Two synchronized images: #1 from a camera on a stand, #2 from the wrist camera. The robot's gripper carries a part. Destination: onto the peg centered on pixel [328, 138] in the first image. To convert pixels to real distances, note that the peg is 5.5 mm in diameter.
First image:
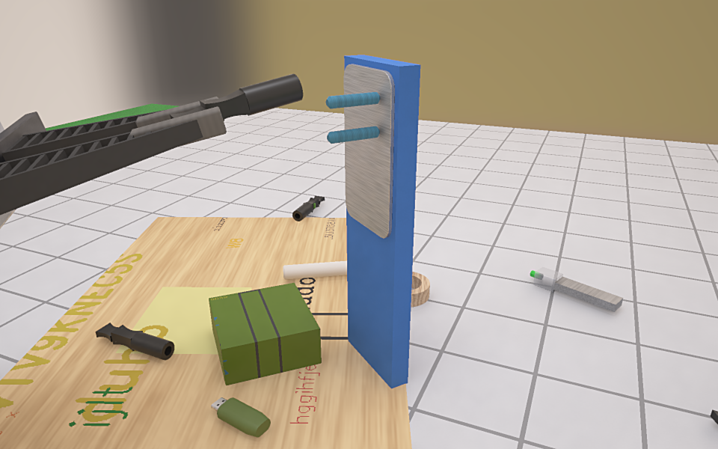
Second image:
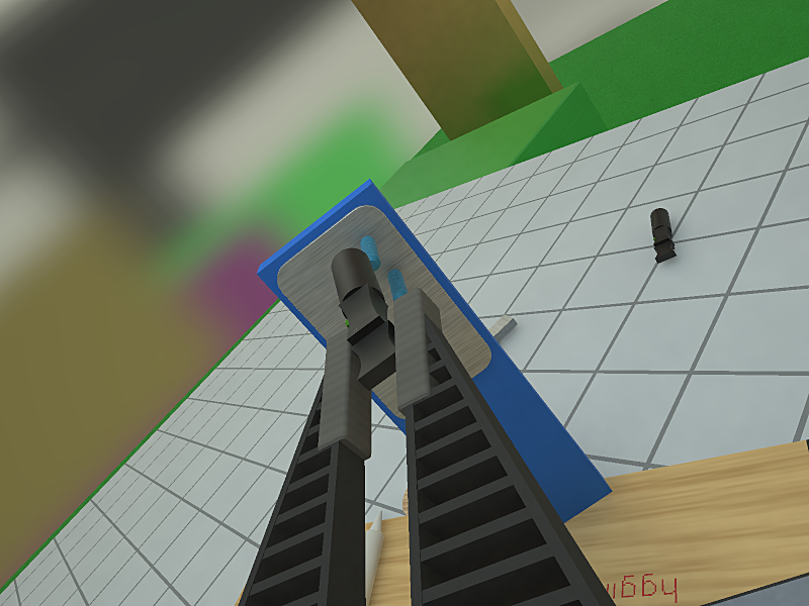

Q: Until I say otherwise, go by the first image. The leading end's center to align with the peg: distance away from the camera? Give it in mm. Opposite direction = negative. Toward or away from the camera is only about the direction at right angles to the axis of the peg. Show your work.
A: The first image: leading end at (297, 87), peg at (328, 138)
The second image: leading end at (350, 265), peg at (402, 300)
Let g be the gap along the axis, d the offset away from the first image's camera, and s the offset downward in the first image
s ≈ -23.3 mm
In the first image it looks 10.1 mm out along the axis: 0.91 g + 0.41 d + 0.02 s = 10.1
In the second image it looks -11.6 mm across the axis (right is positive): -0.83 d + 0.56 s = -11.6
Solving: g = 12.4 mm, d = -1.7 mm
=> 1.7
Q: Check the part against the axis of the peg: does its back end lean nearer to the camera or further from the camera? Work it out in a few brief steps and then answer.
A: Leading end at (297, 87)
30 mm back along its center line: (231, 105)
If it were straight, that would be at (229, 92)
The difference has a component of 0.8 px further from the camera
At about 0.65 px/mm, that's 0.8 / 0.65 = 1.2 mm
Its back end leans asin(1.2 / 30) = 2° that way, so its leading end points nearer to the camera
=> further
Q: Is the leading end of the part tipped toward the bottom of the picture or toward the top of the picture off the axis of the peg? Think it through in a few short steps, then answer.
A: Leading end at (297, 87)
30 mm back along its center line: (231, 105)
If it were straight, that would be at (229, 92)
The difference has a component of 13.1 px toward the bottom of the picture
At about 2.53 px/mm, that's 13.1 / 2.53 = 5.2 mm
Its back end leans asin(5.2 / 30) = 10° that way, so its leading end points toward the top of the picture
=> up
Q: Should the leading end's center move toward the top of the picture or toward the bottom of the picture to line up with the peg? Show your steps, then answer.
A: Leading end at (297, 87), peg at (328, 138)
Gap along the axis ≈ 12.4 mm
Pushed straight on, it lands at (323, 84)
Its miss has a component of 53.3 px toward the top of the picture
Scale that way ≈ 2.29 px/mm
Offset = 53.3 / 2.29 = 23.3 mm
=> down
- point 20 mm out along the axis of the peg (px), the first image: (286, 143)
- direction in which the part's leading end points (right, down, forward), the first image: [0.87, -0.35, 0.36]
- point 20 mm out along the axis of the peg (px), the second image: (409, 324)
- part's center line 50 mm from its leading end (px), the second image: (381, 360)
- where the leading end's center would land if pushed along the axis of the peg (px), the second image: (349, 253)
